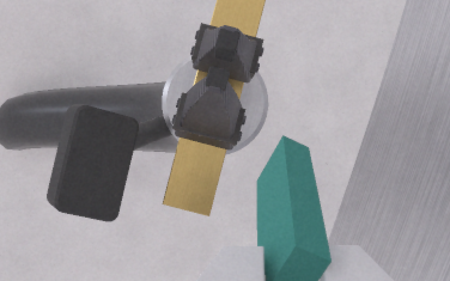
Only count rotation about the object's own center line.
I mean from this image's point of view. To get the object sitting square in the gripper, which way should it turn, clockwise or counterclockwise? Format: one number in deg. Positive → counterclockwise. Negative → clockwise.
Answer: 27
